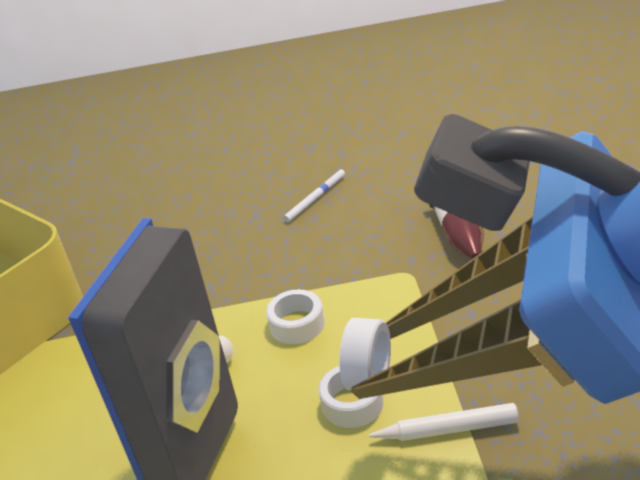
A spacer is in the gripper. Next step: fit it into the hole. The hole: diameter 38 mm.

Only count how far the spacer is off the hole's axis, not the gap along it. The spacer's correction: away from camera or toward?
Toward the camera.
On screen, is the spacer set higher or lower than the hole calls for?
higher
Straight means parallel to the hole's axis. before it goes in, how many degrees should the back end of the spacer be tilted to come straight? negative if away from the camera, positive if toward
-3.5°
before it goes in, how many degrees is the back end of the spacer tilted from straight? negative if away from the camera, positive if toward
+3.5°
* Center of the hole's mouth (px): [197, 377]
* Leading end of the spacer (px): [351, 353]
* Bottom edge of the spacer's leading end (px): [348, 390]
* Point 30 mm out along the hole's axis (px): [250, 384]
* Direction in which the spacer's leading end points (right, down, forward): [-0.93, -0.04, 0.36]
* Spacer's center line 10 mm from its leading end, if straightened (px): [370, 356]
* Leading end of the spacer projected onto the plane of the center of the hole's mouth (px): [219, 338]
